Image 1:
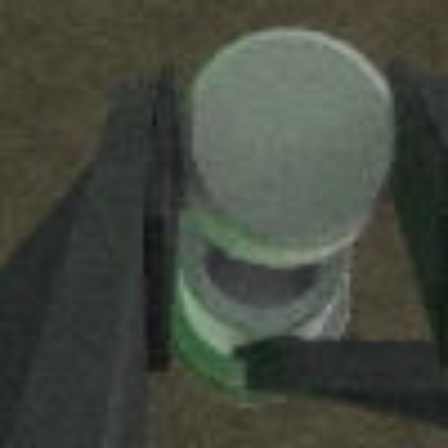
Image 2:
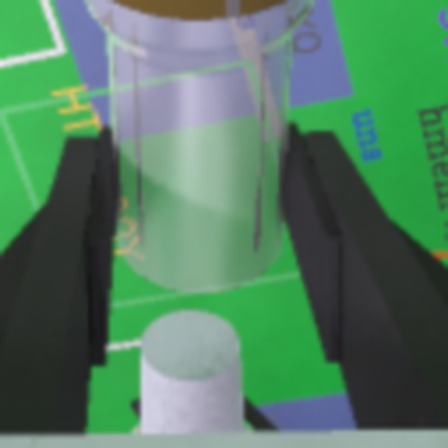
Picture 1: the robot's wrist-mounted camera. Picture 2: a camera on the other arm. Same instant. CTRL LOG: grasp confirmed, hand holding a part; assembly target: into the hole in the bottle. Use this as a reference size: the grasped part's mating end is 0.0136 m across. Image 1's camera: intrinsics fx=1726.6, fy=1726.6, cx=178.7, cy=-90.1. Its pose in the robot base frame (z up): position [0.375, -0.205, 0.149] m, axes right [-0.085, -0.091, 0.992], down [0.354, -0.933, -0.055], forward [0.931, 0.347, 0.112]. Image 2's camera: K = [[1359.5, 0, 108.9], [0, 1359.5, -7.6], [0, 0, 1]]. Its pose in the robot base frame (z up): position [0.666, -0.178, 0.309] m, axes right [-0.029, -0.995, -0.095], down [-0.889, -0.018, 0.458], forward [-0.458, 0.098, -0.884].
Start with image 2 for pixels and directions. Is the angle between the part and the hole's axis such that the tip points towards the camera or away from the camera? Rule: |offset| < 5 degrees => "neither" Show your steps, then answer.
Tip at (190, 344)
10 mm back along its center line: (191, 401)
If it were straight, that would be at (190, 397)
The difference has a component of 3.9 px towards the camera
At about 6.1 px/mm, that's 3.9 / 6.1 = 0.6 mm
Its rear end leans asin(0.6 / 10) = 3° that way, so its tip points away from the camera
Final answer: neither

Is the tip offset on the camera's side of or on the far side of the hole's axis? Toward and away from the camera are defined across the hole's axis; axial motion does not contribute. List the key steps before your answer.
Tip at (190, 344), hole at (199, 235)
Gap along the axis ≈ 19.8 mm
Pushed straight in, it lands at (189, 229)
Its miss has a component of 5.6 px away from the camera
Scale that way ≈ 5.85 px/mm
Offset = 5.6 / 5.85 = 1.0 mm
Final answer: Far side

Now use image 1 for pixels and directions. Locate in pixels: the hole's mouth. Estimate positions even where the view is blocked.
(264, 243)

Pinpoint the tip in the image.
(259, 199)

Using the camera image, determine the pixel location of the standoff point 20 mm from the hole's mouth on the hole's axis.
(269, 210)

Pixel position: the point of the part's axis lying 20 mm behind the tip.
(279, 160)

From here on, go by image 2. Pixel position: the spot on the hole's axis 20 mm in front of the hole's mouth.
(200, 351)

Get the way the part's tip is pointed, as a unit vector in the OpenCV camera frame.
[-0.05, -0.87, -0.49]

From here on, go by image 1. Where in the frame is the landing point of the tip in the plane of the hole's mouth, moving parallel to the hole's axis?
(254, 232)

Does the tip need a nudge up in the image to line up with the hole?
No

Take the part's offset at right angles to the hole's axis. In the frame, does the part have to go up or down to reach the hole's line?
It has to go down in the frame.
